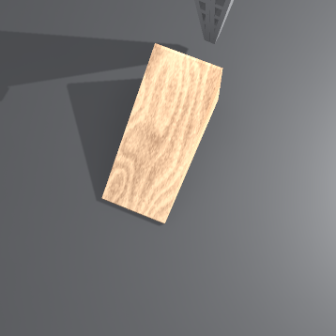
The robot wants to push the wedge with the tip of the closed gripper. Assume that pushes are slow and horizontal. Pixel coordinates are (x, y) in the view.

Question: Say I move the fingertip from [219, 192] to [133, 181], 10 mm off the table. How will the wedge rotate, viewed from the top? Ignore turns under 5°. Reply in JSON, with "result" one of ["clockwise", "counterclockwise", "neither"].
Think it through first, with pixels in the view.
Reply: In the view, it goes mostly left.
The center of mass is at [169, 121].
The push's line passes below the center of mass.
Pushing left, below the center of mass, turns it clockwise.
Answer: {"result": "clockwise"}
